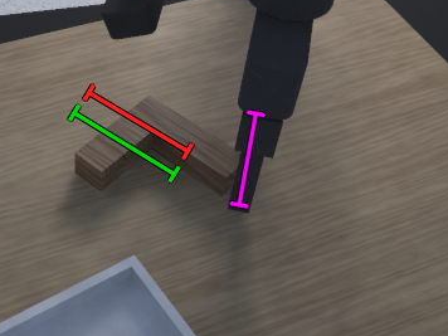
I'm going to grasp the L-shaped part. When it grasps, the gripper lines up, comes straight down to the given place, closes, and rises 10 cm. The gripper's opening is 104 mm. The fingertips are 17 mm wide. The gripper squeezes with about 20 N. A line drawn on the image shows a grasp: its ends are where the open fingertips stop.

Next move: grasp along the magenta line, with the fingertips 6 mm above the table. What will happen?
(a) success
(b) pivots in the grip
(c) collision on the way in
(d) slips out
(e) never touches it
d
